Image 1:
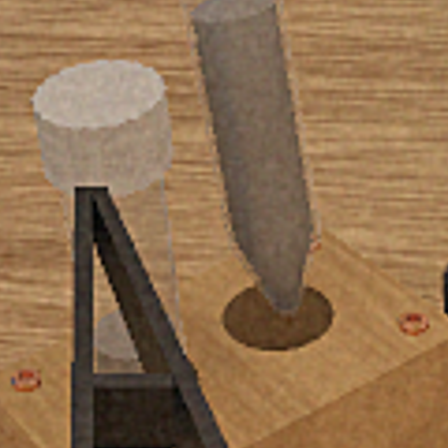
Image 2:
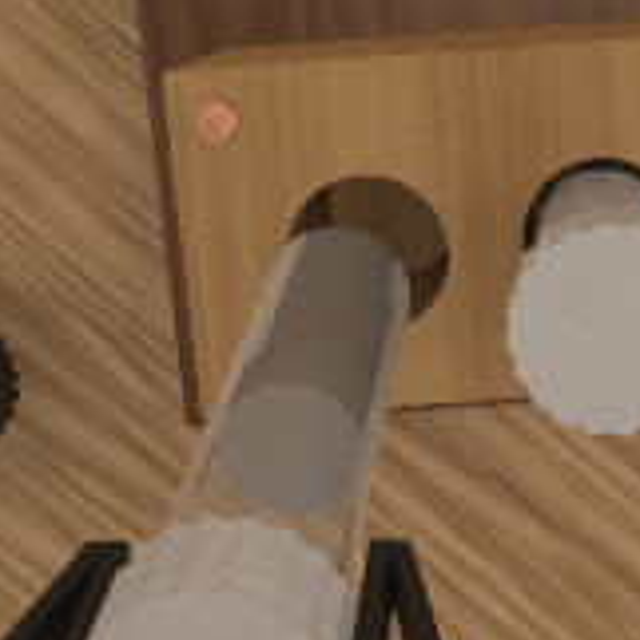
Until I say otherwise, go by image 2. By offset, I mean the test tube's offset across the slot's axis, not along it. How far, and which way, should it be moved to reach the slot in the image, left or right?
2 mm right
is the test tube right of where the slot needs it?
no
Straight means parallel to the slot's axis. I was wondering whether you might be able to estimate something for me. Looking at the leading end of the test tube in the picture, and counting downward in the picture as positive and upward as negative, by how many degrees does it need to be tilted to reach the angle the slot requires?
+10°
